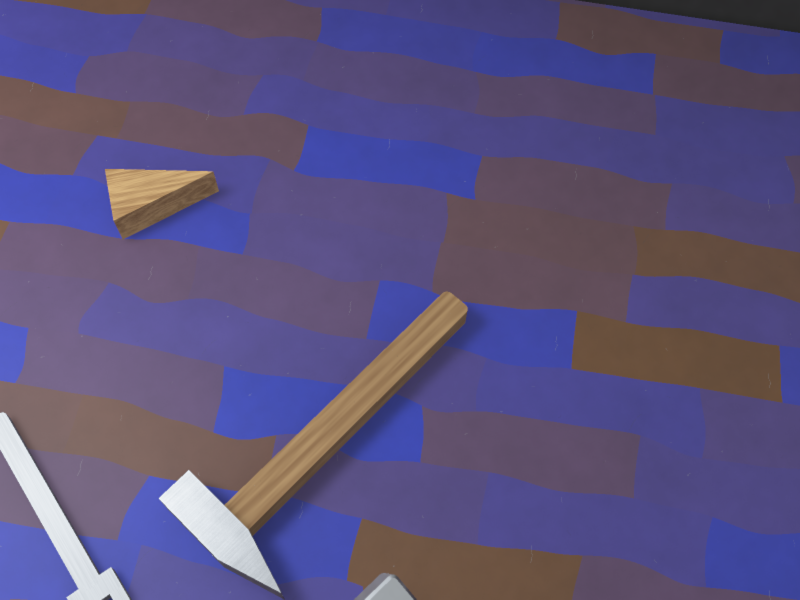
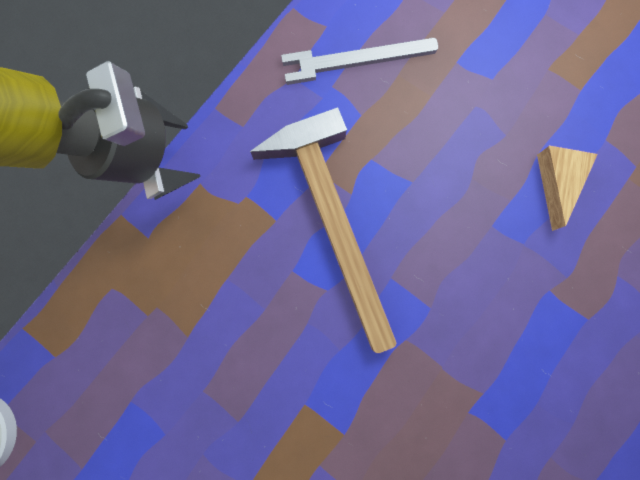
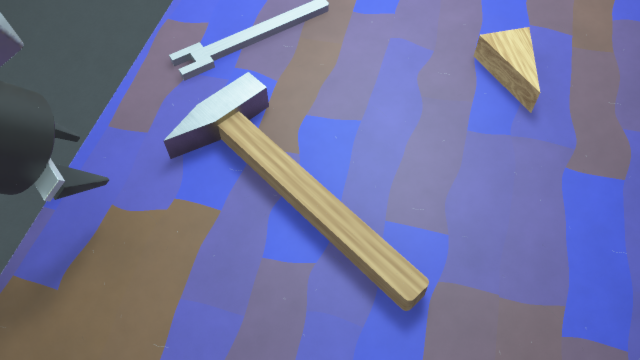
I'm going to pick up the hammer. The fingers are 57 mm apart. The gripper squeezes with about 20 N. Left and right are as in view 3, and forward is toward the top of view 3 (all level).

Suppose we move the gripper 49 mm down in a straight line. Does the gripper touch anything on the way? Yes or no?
Yes
